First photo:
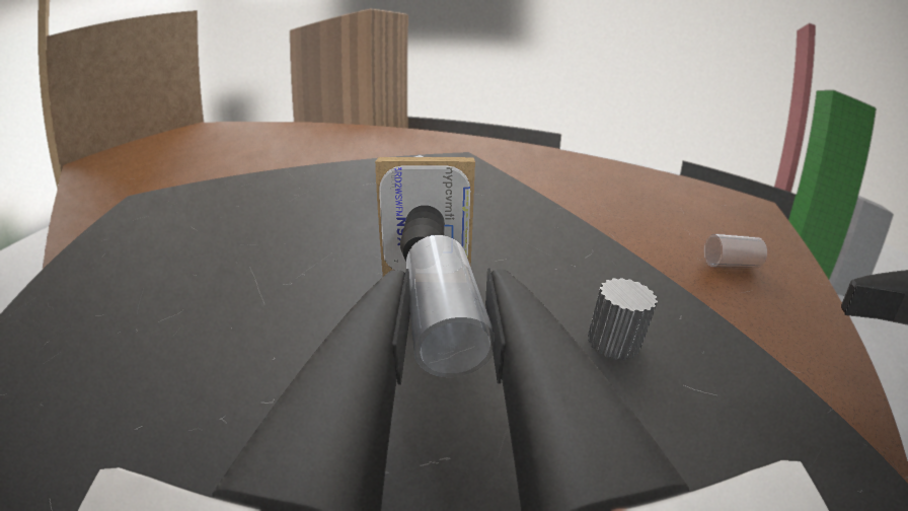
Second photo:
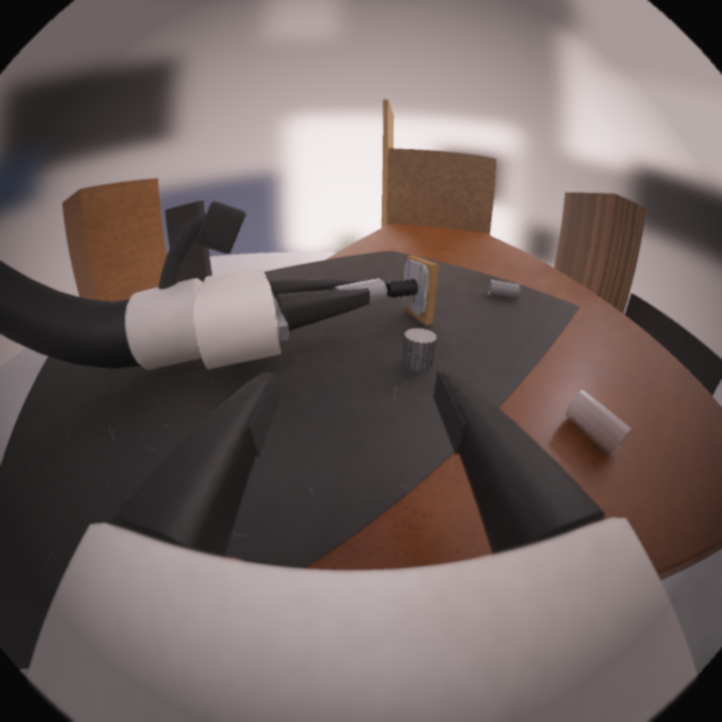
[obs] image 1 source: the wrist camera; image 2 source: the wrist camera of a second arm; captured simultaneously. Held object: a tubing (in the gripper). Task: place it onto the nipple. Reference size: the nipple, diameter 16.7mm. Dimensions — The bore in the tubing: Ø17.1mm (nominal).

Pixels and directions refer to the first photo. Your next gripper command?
Tilt the tubing's rear end 8° to the left, pivoting on its leading end. Move the tubing 5.5 mm to the left and 2.6 mm away from the viewer. Then guide it straight on.
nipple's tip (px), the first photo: (421, 253)
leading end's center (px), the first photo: (436, 262)
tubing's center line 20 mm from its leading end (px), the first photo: (444, 297)
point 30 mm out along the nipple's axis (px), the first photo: (414, 300)
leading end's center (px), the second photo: (380, 290)
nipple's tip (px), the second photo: (387, 289)
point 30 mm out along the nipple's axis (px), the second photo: (357, 293)
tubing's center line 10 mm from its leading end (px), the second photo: (370, 292)
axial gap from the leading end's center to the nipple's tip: 10.3 mm
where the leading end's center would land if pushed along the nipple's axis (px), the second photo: (391, 289)
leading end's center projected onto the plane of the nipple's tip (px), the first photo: (437, 248)
